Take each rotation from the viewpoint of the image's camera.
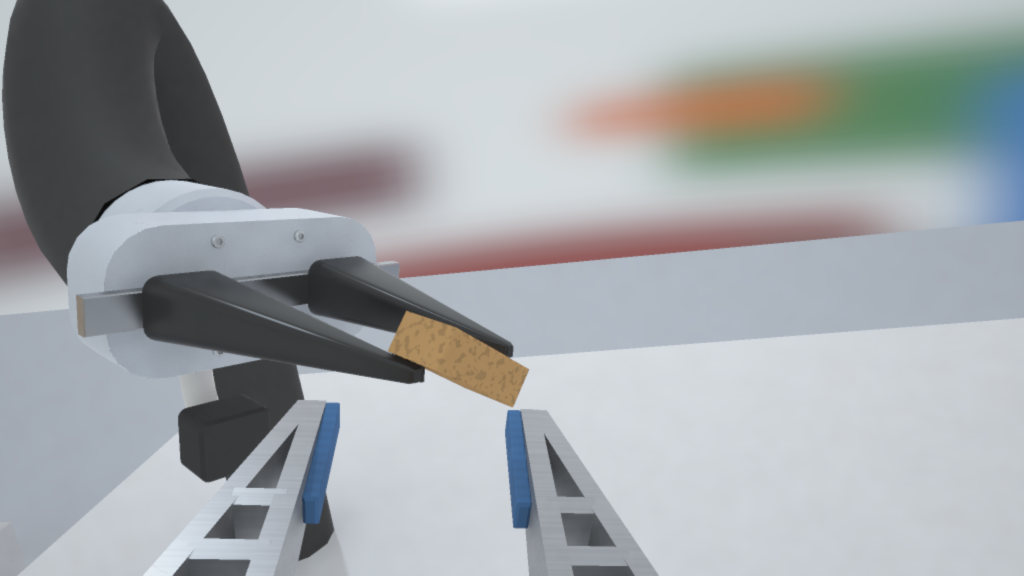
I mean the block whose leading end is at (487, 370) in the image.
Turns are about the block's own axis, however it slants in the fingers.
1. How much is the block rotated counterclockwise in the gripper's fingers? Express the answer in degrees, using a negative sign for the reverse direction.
-30
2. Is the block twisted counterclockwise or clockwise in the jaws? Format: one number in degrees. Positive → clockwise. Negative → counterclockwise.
30
